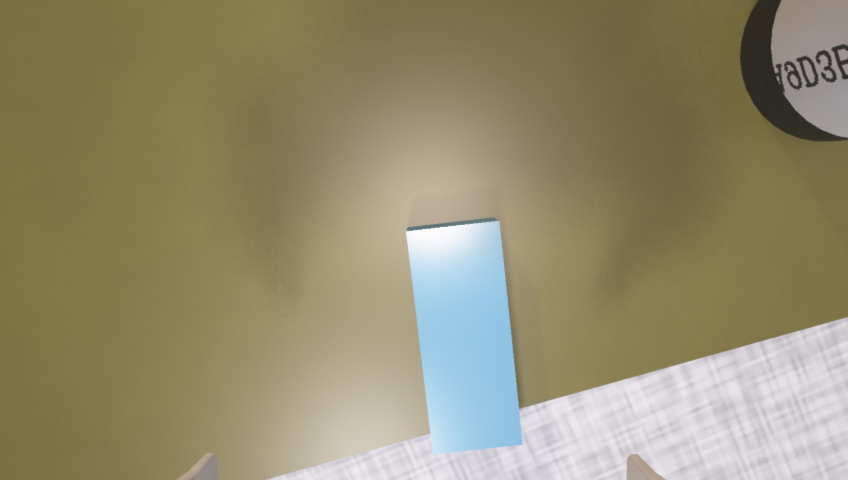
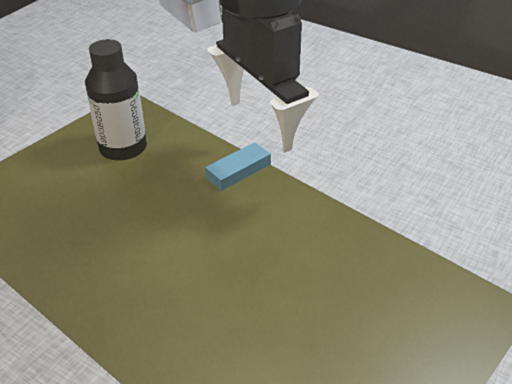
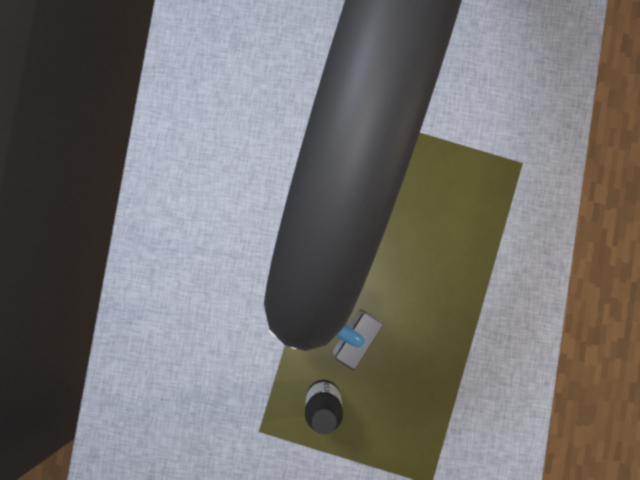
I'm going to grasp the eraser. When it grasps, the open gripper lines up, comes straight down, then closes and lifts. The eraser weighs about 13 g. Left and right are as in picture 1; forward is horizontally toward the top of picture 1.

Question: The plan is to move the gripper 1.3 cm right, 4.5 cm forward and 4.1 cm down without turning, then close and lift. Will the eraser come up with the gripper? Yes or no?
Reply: Yes
